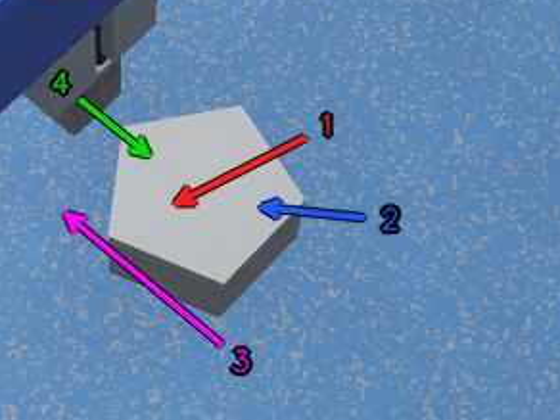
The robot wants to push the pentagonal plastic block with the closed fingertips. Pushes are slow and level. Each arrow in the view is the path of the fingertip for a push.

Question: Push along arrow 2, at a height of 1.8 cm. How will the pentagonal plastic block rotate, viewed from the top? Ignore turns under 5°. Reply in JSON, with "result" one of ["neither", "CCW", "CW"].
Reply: {"result": "neither"}
